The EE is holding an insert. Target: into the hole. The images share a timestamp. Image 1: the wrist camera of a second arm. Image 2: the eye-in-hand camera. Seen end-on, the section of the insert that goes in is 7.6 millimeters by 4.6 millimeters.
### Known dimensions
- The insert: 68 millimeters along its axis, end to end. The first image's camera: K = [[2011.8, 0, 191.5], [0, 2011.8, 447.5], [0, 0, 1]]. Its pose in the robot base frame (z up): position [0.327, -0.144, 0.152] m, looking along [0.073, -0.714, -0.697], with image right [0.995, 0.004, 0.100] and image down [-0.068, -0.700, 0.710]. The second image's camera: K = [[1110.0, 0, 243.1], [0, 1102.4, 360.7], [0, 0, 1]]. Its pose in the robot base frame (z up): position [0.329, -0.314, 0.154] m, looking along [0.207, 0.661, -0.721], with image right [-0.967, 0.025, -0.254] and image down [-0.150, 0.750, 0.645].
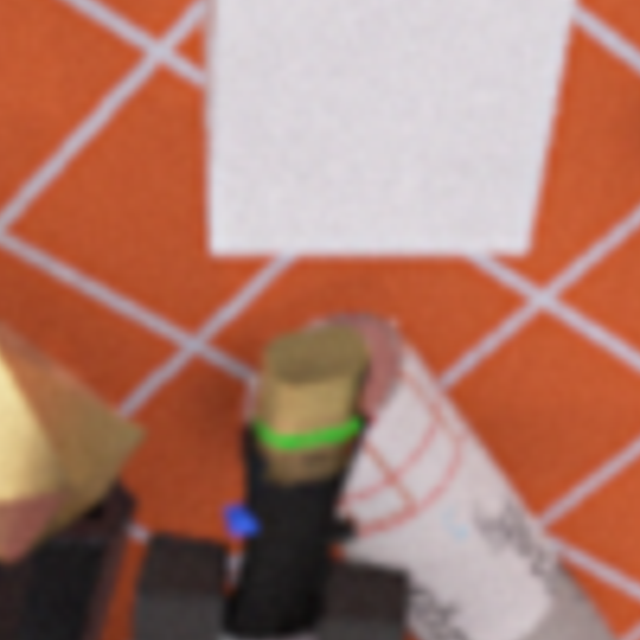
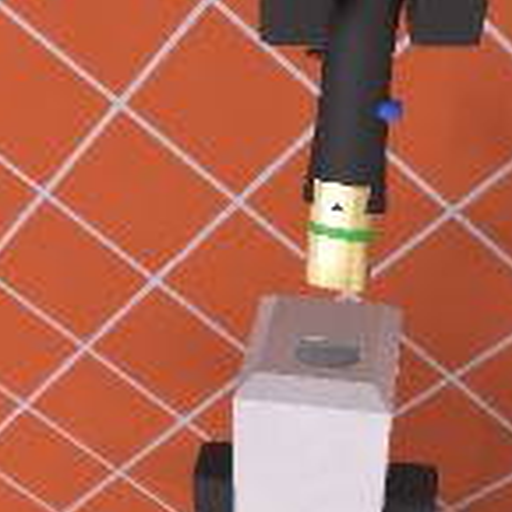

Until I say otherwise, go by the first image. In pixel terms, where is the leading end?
(317, 355)
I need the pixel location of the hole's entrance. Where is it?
(342, 197)
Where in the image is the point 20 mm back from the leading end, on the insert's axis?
(293, 503)
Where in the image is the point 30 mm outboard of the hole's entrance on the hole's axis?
(315, 495)
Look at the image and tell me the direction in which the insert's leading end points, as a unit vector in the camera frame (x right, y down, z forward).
[0.04, -0.52, -0.85]
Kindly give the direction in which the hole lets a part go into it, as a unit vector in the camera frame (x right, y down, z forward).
[0.01, -0.65, -0.76]
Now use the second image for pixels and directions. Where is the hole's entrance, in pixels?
(326, 353)
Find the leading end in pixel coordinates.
(336, 281)
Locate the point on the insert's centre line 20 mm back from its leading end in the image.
(352, 111)
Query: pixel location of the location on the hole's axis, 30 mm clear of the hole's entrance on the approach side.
(336, 130)
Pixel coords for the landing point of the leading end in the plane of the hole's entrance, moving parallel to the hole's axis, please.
(332, 365)
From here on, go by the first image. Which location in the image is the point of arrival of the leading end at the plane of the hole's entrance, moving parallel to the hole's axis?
(328, 222)
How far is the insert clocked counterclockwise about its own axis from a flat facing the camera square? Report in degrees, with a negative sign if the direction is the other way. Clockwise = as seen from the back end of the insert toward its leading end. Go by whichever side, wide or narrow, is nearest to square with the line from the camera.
-22.7
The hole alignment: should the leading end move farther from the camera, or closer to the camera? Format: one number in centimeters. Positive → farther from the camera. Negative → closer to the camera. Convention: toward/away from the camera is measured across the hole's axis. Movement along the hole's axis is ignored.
0.2
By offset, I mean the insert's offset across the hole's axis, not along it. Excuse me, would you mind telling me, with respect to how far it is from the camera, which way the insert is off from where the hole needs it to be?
Too near the camera
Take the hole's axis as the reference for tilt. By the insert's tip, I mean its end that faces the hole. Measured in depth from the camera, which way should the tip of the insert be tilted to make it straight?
Away from the camera
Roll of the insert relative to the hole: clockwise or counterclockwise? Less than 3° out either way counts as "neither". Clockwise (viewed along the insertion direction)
clockwise
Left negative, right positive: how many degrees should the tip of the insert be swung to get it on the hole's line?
-2.4°
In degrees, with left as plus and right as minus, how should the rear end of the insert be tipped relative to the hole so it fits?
-2.4°
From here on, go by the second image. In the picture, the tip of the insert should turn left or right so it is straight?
right
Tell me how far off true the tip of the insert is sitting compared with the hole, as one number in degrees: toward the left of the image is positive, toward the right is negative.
2.1°
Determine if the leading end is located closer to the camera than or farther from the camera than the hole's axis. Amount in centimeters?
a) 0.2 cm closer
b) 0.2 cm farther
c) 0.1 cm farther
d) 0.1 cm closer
a
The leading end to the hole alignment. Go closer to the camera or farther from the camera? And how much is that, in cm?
0.2 cm farther
